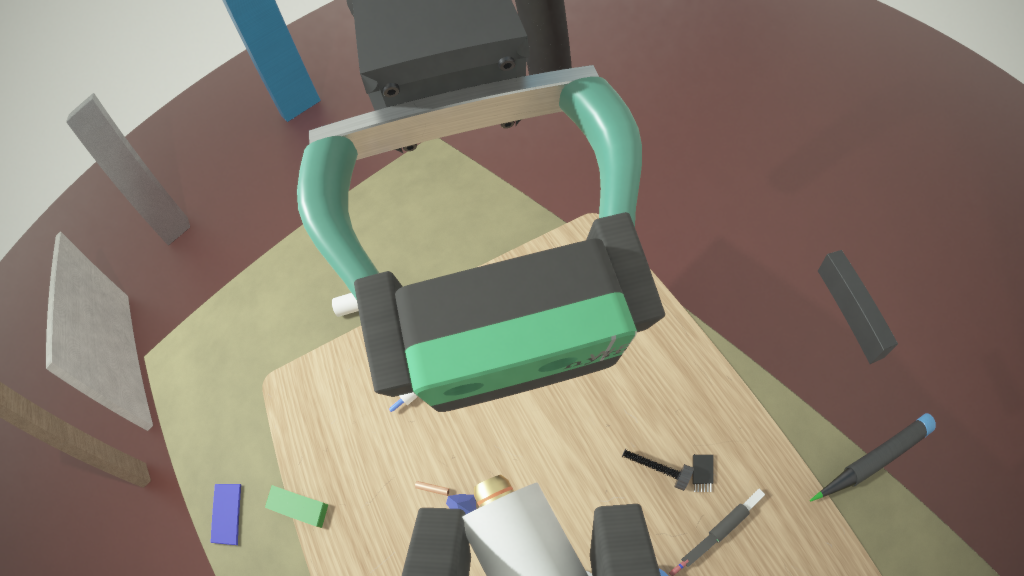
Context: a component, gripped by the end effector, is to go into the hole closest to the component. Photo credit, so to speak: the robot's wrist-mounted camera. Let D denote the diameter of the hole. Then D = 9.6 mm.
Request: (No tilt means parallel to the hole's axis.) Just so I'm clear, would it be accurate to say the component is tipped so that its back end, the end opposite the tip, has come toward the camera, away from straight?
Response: Yes
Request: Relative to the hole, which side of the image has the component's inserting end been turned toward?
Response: Left
